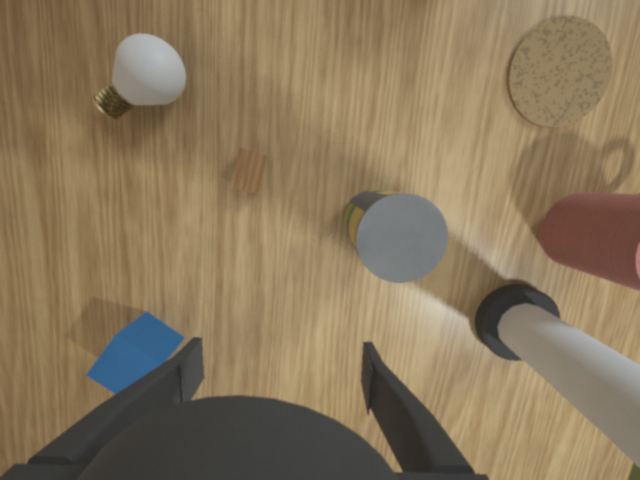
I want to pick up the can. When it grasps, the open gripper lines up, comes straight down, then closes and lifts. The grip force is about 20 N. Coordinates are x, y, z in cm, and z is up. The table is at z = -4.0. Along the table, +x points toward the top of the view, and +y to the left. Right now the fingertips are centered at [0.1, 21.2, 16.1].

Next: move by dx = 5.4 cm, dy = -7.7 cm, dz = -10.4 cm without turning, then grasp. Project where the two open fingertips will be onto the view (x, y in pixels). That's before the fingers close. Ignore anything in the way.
[345, 219] and [441, 222]

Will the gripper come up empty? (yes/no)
no

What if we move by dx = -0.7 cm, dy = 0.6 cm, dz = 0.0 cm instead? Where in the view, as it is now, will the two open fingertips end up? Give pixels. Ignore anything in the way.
[193, 370] and [349, 374]

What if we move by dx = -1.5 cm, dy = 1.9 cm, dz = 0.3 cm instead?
[164, 389] and [323, 393]

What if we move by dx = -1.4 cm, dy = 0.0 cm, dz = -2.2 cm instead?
[220, 357] and [355, 361]

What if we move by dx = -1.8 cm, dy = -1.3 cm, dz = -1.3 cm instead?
[238, 373] and [381, 377]

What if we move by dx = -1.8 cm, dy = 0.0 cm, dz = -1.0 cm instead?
[213, 377] and [358, 381]

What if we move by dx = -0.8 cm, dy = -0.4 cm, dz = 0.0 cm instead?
[213, 371] and [370, 375]

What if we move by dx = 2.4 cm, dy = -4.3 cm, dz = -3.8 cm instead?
[296, 284] and [424, 287]

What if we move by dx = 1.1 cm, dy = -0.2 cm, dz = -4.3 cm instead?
[231, 301] and [355, 305]
